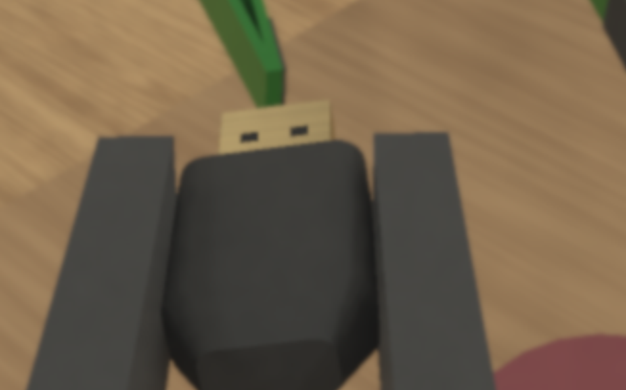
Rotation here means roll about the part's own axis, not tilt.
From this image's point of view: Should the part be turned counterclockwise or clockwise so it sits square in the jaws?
Clockwise
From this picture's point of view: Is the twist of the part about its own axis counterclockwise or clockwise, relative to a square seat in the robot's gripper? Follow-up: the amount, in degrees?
Counterclockwise, 8°
